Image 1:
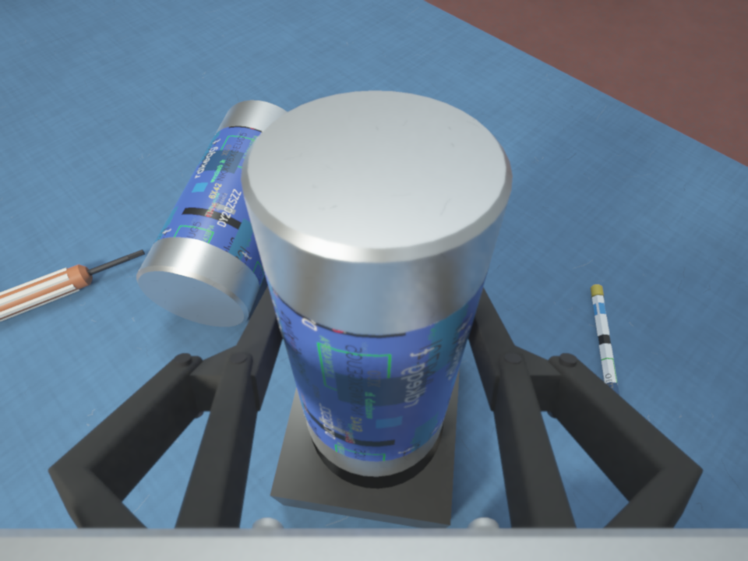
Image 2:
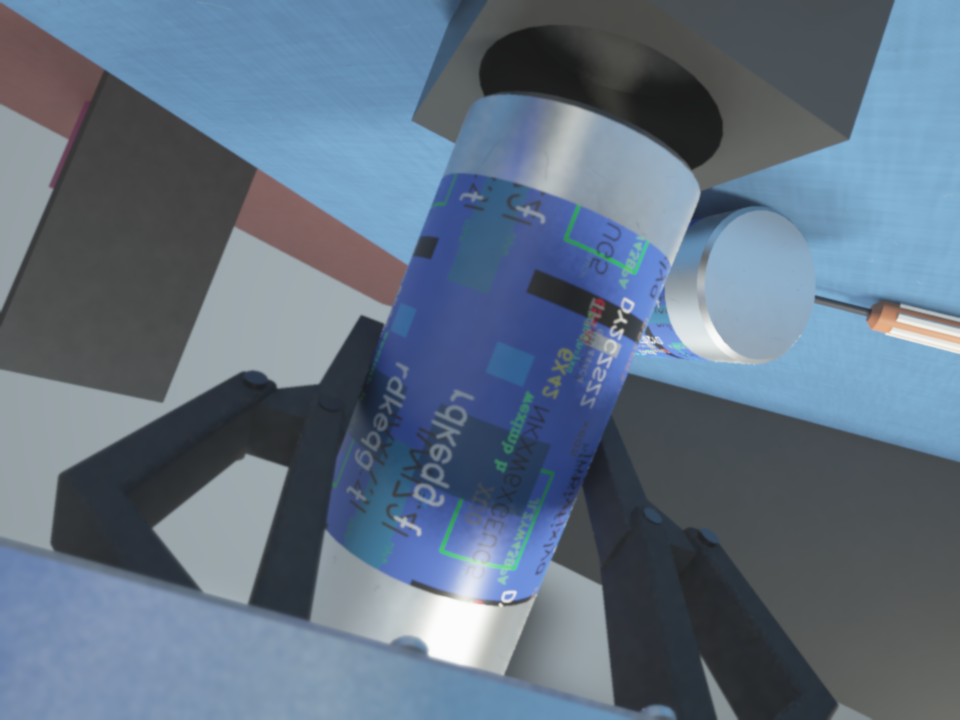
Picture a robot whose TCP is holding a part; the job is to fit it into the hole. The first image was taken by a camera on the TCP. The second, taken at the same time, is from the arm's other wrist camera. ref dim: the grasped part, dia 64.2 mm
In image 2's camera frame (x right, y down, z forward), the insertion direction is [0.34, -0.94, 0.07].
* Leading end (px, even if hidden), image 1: x=374, y=407
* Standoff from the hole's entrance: 10.4 mm
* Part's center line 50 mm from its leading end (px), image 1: x=375, y=352
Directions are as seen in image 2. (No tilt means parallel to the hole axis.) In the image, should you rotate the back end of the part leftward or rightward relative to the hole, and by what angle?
Rightward, 2°
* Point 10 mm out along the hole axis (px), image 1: x=376, y=410
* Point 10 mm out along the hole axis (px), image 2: x=582, y=149
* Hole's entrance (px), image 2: x=595, y=114
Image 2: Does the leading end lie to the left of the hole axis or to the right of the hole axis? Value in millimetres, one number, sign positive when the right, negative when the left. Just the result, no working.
0.4
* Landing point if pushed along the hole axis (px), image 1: x=374, y=413
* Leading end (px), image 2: x=583, y=154
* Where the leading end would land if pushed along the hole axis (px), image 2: x=595, y=118
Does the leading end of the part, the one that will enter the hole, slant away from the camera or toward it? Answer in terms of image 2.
toward
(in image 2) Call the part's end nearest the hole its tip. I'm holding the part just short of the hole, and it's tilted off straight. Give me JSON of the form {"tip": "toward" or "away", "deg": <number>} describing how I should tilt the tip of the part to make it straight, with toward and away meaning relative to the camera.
{"tip": "away", "deg": 7}
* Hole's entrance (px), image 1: x=376, y=416
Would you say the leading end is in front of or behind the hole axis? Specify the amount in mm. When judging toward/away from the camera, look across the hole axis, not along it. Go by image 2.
Behind, 1.6 mm
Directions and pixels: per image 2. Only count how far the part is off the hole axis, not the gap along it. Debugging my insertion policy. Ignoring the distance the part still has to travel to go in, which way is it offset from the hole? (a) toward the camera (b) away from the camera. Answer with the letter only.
b
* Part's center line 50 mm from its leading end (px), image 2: x=513, y=329
